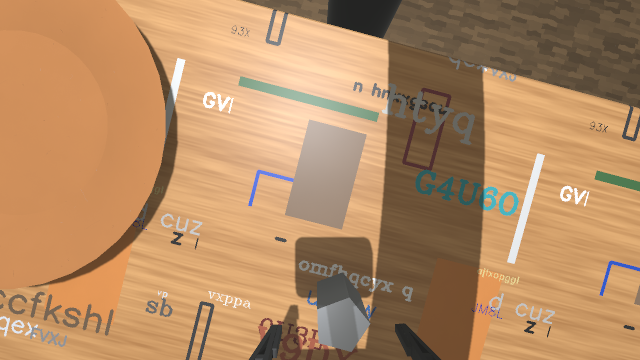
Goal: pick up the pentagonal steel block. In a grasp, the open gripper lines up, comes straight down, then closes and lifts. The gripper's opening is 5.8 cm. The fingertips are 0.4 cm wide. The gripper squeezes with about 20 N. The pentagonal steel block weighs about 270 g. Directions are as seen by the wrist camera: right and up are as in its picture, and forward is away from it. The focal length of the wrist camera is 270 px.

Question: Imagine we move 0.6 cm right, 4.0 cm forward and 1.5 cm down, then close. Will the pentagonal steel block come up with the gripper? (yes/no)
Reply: yes

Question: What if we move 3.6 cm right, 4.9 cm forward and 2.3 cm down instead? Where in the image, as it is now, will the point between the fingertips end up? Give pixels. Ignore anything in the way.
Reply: (385, 322)

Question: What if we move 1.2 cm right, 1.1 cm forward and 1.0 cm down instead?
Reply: (359, 334)
